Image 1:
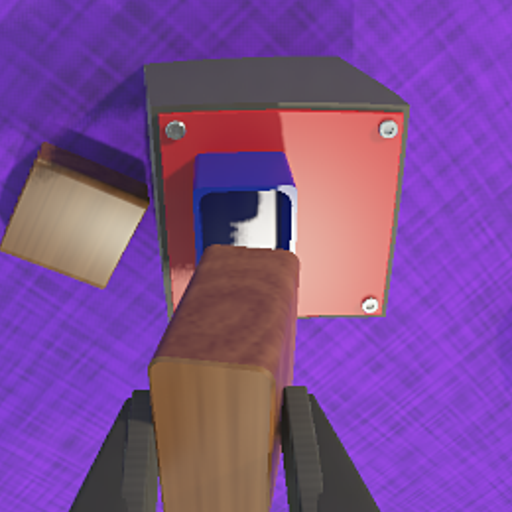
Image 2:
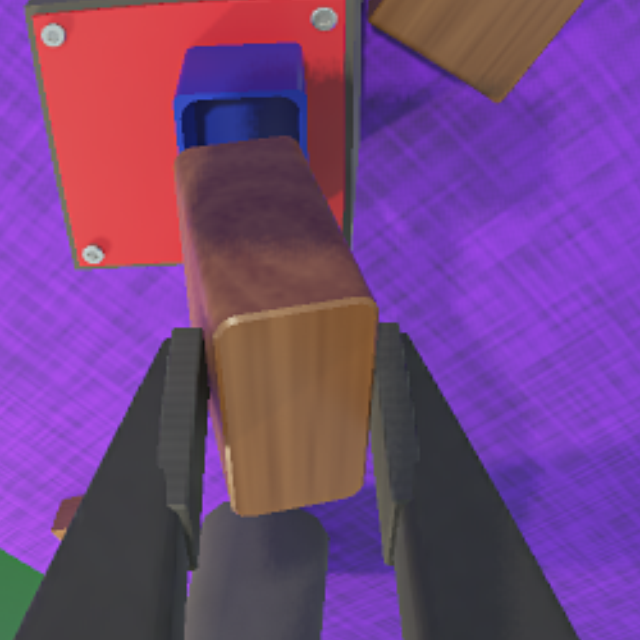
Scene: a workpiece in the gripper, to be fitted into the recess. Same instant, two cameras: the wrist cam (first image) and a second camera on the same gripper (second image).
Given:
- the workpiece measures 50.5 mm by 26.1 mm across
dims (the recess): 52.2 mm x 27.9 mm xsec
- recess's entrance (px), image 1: (245, 267)
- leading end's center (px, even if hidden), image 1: (250, 326)
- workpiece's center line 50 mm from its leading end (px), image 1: (215, 445)
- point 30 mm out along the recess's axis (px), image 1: (251, 320)
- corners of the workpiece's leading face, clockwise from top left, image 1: (205, 245), (298, 252), (289, 398), (209, 389)
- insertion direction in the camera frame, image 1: [-0.02, -0.66, 0.75]
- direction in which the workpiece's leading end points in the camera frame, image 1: [0.19, -0.63, 0.76]
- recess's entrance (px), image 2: (245, 194)
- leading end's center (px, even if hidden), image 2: (241, 241)
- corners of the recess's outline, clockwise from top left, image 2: (179, 100), (300, 95), (304, 277), (198, 281)
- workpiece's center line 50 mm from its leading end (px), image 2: (294, 406)
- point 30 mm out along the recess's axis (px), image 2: (242, 265)
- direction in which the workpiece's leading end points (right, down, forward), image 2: [-0.23, -0.66, 0.71]
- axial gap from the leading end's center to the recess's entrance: 26.9 mm
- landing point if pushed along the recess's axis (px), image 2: (244, 180)
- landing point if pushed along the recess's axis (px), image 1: (245, 278)
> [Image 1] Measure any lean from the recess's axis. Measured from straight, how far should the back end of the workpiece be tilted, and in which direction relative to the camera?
3°, away from the camera
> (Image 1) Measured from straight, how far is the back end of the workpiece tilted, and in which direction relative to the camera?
3°, toward the camera
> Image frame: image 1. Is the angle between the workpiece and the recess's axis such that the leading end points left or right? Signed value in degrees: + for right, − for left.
12
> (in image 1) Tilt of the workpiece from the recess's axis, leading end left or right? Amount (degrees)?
right, 12 deg
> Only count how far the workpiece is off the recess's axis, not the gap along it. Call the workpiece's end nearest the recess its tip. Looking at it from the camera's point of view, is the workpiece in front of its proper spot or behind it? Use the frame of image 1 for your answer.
behind
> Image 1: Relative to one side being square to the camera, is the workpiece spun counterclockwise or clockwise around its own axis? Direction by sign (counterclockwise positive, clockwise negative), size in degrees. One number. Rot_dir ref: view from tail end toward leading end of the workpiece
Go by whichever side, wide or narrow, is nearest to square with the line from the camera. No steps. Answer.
13
